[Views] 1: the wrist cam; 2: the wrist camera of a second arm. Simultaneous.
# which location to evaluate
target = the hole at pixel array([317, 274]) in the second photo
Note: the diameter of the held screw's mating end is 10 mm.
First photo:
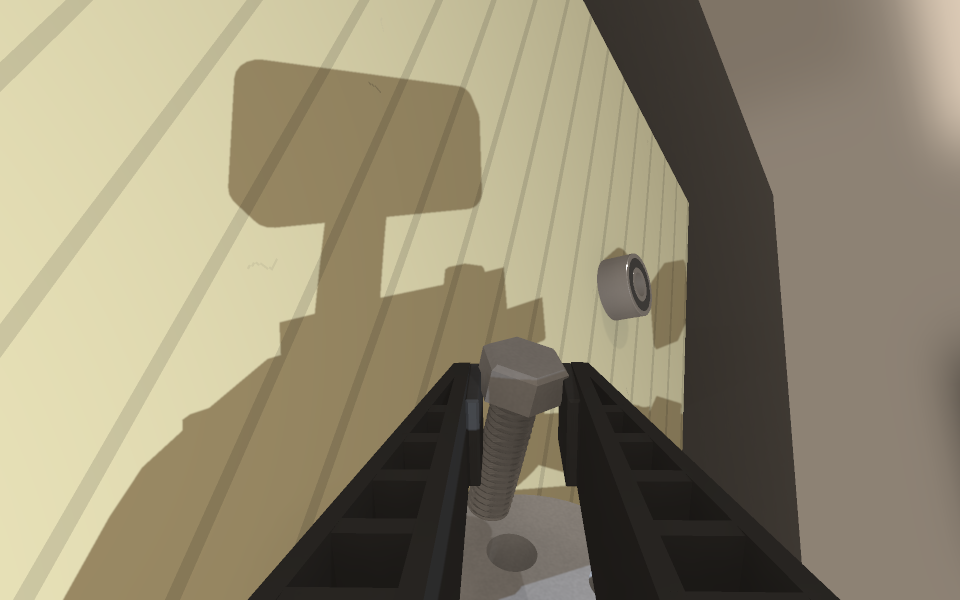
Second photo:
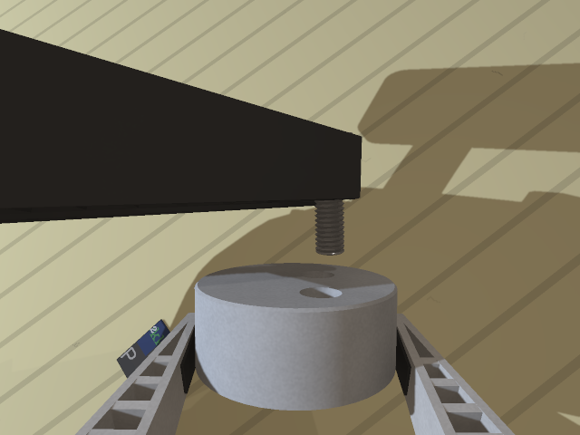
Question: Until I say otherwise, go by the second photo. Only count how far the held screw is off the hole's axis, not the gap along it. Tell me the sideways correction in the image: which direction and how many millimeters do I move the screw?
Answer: Left, 4 mm
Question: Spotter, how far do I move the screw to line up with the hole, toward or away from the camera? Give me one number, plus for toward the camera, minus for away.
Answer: +8 mm
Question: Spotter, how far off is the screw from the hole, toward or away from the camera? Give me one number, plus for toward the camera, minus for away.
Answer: -8 mm
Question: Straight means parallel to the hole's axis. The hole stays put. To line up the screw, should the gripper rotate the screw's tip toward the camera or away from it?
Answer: Rotate the tip 7.4° toward the camera.
